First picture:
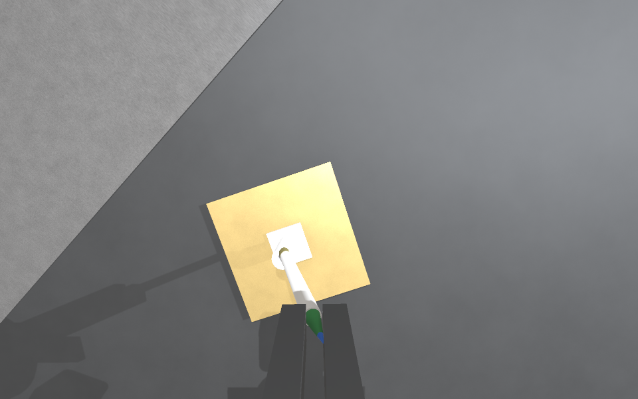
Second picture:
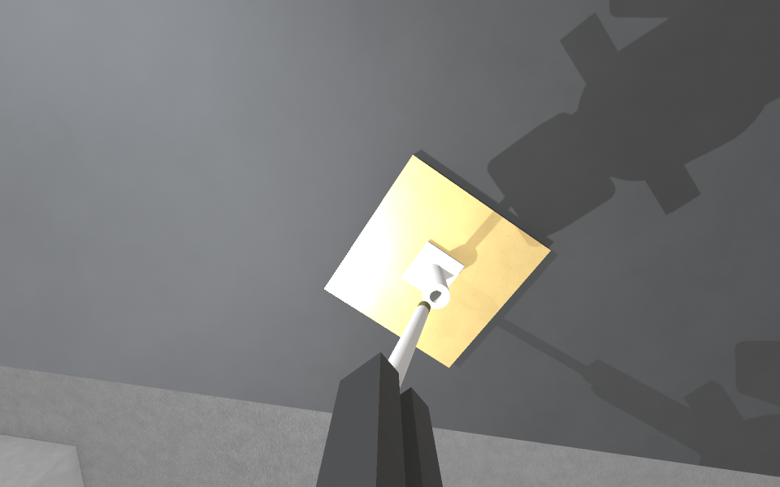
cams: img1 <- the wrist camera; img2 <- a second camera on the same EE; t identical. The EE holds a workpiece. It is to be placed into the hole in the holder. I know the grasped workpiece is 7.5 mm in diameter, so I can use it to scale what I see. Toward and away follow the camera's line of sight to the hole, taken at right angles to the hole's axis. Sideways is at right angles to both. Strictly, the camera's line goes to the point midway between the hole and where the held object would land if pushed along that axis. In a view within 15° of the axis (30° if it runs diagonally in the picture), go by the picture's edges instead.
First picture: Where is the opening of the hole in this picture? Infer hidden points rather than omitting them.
(282, 259)
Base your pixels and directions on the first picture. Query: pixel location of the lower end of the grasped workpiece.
(283, 252)
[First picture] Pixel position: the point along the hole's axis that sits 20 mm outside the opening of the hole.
(278, 269)
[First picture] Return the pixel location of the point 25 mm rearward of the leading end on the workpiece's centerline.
(288, 263)
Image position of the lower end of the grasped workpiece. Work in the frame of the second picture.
(424, 306)
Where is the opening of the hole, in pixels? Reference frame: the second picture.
(436, 296)
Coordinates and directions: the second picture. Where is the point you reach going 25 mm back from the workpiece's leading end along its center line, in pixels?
(418, 320)
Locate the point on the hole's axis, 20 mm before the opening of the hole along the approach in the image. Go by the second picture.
(439, 312)
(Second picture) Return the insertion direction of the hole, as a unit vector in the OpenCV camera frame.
[0.07, -0.26, 0.96]
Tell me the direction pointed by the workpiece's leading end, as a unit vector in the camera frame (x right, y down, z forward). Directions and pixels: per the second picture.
[0.24, -0.08, 0.97]
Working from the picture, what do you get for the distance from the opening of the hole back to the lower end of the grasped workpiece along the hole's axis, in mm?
7.1 mm
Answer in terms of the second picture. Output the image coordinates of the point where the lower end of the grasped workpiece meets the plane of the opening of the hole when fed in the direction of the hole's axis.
(424, 301)
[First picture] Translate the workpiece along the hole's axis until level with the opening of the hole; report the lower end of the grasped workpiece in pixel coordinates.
(285, 249)
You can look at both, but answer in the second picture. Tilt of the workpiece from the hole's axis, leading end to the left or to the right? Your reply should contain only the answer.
Right
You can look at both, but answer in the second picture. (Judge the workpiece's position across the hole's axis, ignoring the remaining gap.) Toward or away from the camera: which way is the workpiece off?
Away from the camera
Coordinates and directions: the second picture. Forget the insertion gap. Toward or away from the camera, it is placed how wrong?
Too far away from the camera
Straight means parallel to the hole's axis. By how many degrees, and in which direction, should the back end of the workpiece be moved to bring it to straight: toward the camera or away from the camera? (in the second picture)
12°, away from the camera
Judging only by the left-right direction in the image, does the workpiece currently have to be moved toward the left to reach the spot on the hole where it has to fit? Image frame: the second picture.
No
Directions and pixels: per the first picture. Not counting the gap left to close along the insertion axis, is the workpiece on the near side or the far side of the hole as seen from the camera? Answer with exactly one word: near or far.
near
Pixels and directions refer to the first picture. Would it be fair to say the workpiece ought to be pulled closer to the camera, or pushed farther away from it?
pushed
